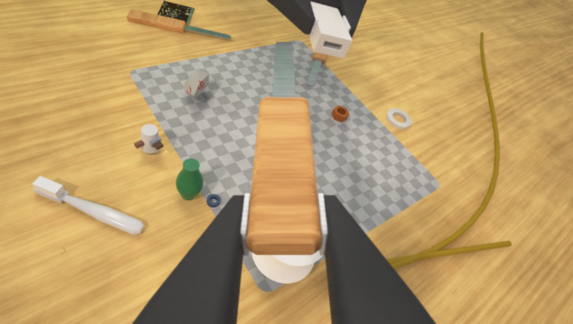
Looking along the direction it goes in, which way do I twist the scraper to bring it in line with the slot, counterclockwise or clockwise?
Twist it 17° clockwise.
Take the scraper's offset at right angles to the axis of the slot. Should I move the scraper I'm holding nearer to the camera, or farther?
I should move it farther.
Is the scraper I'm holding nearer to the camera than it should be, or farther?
It's nearer than it should be.
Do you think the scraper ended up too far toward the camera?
Yes
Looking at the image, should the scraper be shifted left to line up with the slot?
No
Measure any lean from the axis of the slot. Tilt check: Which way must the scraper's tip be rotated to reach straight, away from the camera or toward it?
The tip must be rotated 9° toward the camera.
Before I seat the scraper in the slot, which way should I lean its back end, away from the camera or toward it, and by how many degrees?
Away from the camera, by 9 degrees.
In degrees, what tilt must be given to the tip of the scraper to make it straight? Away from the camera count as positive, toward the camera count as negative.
-9°
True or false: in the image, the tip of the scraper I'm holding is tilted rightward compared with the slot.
True
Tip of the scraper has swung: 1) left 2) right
2
